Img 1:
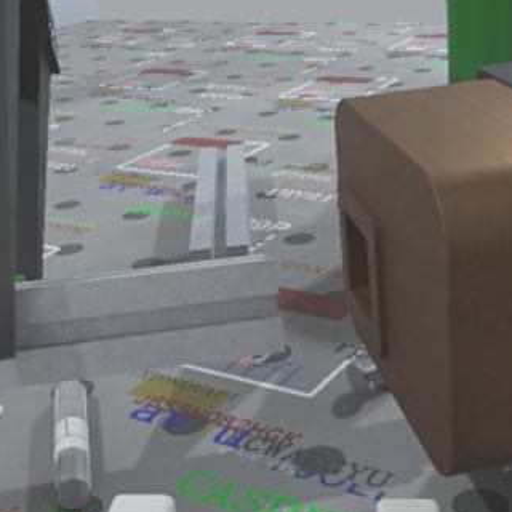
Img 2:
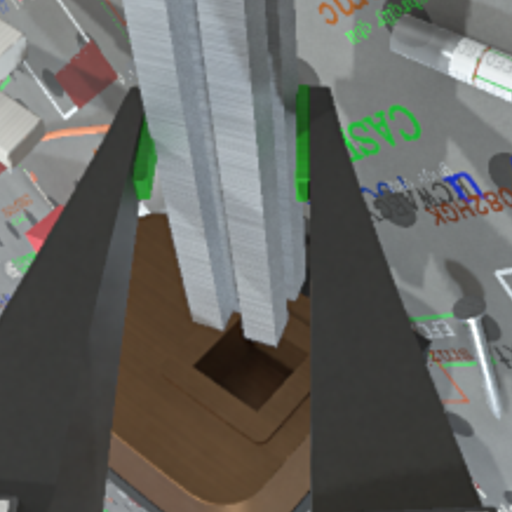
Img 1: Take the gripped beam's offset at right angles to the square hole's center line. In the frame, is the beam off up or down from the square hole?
down

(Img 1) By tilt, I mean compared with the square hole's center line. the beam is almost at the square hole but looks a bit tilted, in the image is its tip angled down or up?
its tip is angled down.

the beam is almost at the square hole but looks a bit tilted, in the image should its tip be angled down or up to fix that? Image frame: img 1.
its tip should be angled up.
